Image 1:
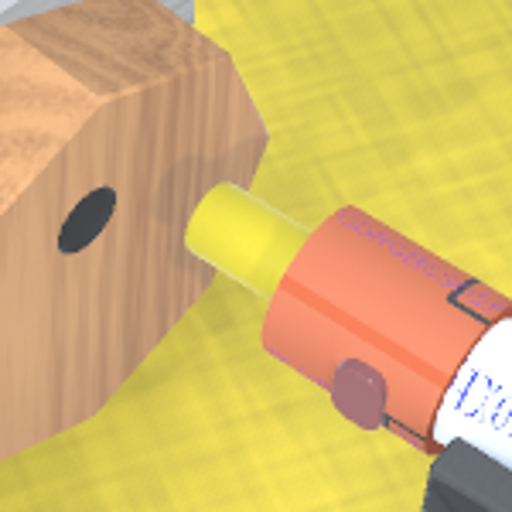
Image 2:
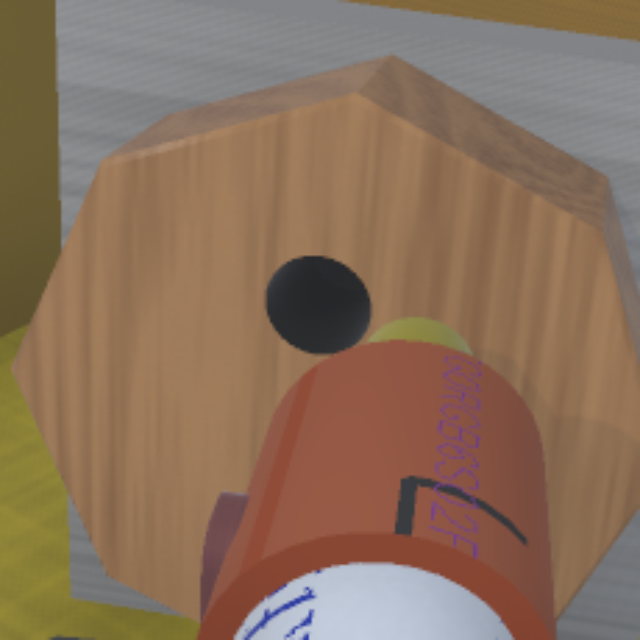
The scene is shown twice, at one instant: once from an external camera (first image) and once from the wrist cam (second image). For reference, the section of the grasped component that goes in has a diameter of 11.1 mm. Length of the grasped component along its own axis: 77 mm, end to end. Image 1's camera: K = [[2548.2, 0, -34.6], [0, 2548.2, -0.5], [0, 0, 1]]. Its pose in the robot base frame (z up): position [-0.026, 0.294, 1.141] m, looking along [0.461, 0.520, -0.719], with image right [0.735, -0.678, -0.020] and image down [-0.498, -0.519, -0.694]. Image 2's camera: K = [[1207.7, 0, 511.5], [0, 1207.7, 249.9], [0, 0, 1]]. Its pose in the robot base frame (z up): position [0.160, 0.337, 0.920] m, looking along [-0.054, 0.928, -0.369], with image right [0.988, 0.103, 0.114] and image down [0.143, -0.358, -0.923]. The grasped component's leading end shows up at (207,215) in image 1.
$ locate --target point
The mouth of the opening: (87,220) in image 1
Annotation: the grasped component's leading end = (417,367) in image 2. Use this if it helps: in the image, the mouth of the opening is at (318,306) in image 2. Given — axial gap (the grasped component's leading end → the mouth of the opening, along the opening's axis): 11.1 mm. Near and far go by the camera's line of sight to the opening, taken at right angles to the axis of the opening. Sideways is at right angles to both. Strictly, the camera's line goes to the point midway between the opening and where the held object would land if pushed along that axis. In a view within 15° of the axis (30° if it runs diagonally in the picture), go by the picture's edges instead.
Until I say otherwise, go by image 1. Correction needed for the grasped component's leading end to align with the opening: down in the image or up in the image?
down
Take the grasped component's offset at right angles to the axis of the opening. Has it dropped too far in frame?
No
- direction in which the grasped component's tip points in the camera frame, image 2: [-0.01, -0.37, 0.93]
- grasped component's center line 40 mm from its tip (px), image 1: (452,366)
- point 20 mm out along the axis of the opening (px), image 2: (262,395)
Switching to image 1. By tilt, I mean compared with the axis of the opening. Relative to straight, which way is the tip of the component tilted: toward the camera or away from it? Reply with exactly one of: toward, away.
toward
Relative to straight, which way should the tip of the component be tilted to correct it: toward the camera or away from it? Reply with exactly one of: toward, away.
away
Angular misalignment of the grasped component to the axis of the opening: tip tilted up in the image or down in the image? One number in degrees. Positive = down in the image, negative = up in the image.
+6
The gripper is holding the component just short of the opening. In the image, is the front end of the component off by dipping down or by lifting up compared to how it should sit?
down
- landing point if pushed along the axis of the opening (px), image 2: (435,319)
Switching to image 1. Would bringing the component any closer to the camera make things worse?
No
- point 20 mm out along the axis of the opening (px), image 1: (191,304)
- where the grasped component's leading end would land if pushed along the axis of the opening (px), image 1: (150,170)
